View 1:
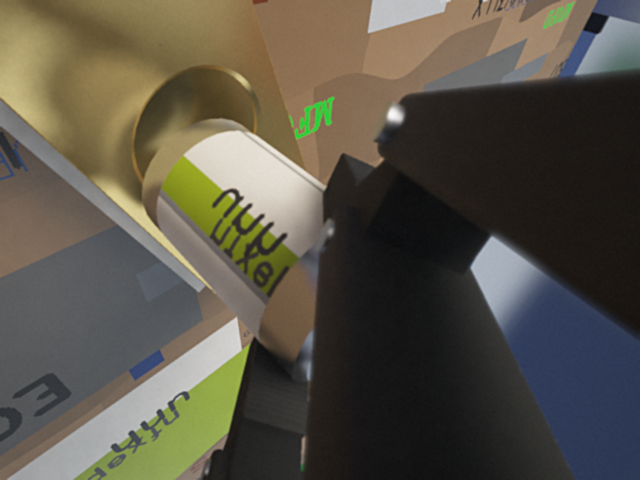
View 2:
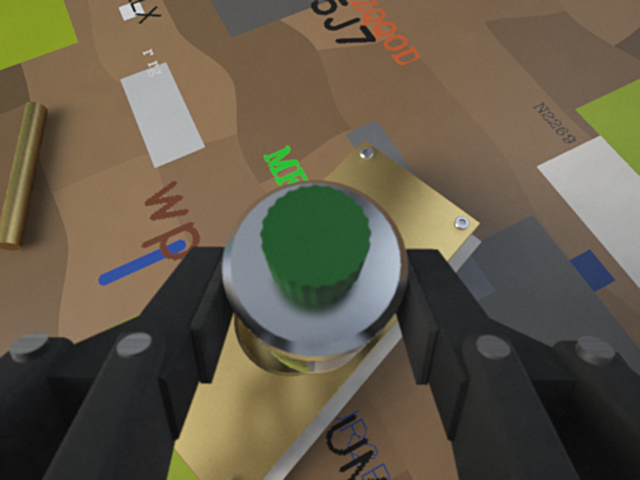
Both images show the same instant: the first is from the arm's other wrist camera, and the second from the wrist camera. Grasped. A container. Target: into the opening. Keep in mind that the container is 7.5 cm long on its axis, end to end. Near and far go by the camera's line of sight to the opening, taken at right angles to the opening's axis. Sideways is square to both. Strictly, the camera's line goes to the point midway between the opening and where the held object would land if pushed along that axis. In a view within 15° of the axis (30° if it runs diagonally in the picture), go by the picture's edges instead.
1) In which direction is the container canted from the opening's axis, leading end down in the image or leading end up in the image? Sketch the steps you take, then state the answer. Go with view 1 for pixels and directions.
Leading end at [202, 177]
30 mm back along its center line: [268, 236]
If it were straight, that would be at [270, 232]
The difference has a component of 4.6 px down in the image
At about 3.95 px/mm, that's 4.6 / 3.95 = 1.2 mm
Its rear end leans asin(1.2 / 30) = 2° that way, so its leading end points up in the image
So: Up

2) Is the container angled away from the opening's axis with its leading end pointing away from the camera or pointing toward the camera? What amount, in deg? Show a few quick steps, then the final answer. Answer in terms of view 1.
Leading end at [202, 177]
30 mm back along its center line: [268, 236]
If it were straight, that would be at [270, 232]
The difference has a component of 1.5 px away from the camera
At about 2.22 px/mm, that's 1.5 / 2.22 = 0.7 mm
Its rear end leans asin(0.7 / 30) = 1° that way, so its leading end points toward the camera
So: Toward, 1°

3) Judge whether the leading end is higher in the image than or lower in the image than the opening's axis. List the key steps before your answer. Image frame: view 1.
Leading end at [202, 177], opening at [204, 141]
Gap along the axis ≈ 5.7 mm
Pushed straight in, it lands at [191, 168]
Its miss has a component of 29.3 px down in the image
Scale that way ≈ 3.42 px/mm
Offset = 29.3 / 3.42 = 8.6 mm
So: Lower
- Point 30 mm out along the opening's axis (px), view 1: [272, 190]
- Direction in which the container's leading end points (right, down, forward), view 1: [-0.69, -0.57, 0.44]
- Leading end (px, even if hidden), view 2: [314, 316]
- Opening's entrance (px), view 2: [291, 314]
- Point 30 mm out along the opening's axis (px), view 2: [281, 295]
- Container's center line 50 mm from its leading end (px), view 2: [315, 275]
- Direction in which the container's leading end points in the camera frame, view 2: [-0.01, 0.38, 0.93]
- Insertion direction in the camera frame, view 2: [0.03, 0.37, 0.93]
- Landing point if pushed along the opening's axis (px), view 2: [315, 319]

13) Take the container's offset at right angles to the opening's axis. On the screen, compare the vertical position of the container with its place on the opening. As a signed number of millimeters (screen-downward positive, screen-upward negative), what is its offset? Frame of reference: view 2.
+1.9 mm

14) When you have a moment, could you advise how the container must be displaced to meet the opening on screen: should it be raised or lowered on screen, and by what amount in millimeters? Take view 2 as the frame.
Raised, 1.9 mm

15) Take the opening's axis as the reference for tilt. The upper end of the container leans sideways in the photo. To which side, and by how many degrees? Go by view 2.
Right, 3°
